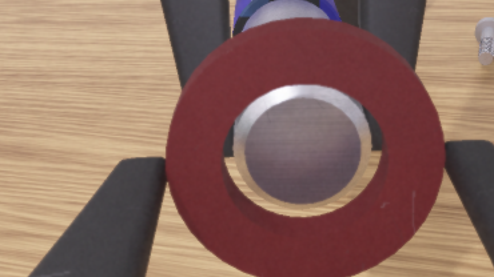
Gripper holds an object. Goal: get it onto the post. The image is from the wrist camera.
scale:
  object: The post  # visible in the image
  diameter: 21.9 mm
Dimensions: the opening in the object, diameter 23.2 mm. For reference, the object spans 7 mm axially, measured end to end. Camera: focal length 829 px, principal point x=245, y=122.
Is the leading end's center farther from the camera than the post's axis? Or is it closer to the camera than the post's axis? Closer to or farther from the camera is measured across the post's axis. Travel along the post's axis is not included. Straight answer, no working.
Closer
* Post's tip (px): x=302, y=152
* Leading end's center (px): x=302, y=146
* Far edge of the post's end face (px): x=309, y=203
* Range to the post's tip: 13.0 cm
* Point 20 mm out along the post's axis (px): x=310, y=211
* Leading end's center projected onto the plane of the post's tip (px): x=299, y=127
